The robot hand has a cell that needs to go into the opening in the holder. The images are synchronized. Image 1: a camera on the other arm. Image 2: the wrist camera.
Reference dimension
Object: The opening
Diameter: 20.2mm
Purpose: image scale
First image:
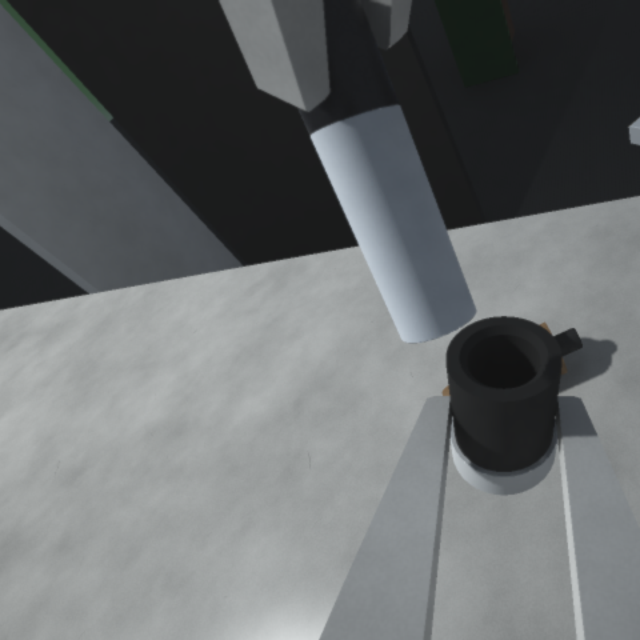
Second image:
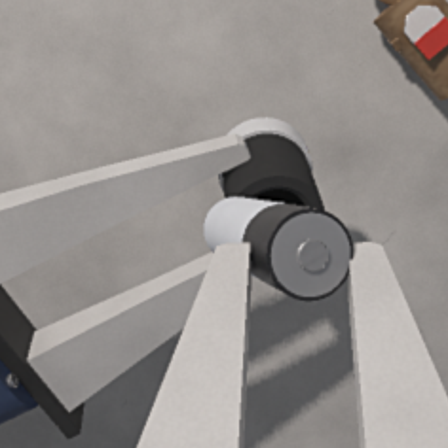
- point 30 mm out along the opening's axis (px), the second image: (289, 273)
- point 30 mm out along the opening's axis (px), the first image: (504, 265)
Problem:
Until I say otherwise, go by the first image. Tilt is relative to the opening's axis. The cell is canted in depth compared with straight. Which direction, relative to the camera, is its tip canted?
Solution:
Toward the camera
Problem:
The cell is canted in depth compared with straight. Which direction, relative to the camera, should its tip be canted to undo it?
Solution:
Away from the camera
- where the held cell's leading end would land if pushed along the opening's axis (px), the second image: (230, 195)
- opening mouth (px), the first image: (504, 355)
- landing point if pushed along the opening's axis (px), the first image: (446, 381)
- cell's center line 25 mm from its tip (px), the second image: (257, 236)
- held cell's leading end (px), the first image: (439, 324)
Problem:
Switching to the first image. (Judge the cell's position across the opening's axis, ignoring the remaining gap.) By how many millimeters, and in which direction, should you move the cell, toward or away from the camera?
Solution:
7.8 mm away from the camera
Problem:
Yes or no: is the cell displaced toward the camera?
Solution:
Yes
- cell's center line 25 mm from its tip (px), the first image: (396, 219)
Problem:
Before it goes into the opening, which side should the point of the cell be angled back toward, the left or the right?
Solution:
It should be angled back toward the left.
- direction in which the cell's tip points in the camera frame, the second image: [-0.26, 0.04, 0.96]
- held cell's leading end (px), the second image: (235, 228)
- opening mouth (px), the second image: (276, 219)
